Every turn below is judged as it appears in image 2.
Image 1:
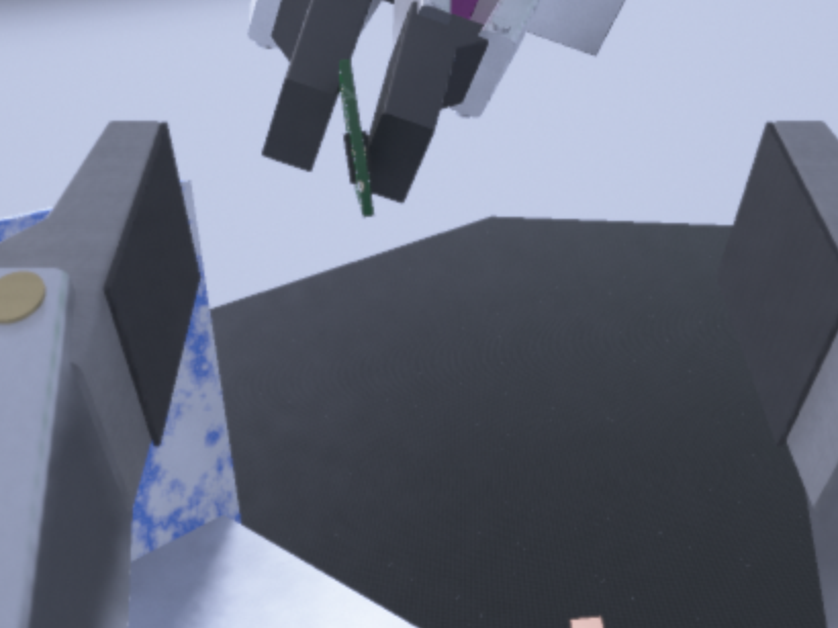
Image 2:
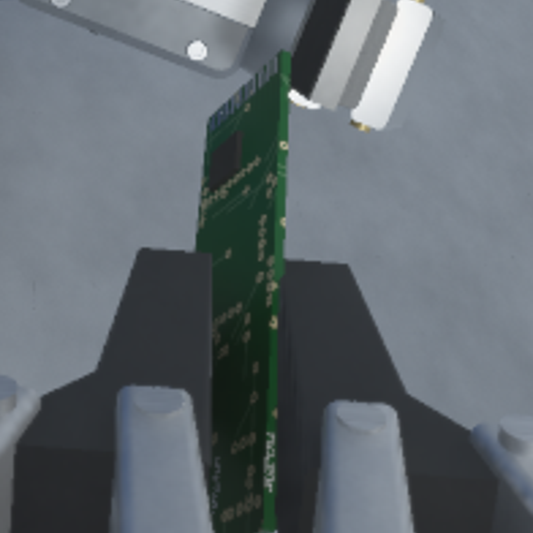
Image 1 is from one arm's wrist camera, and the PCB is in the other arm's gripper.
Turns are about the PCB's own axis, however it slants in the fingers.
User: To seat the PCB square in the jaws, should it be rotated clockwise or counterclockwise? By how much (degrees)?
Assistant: Counterclockwise, 28°
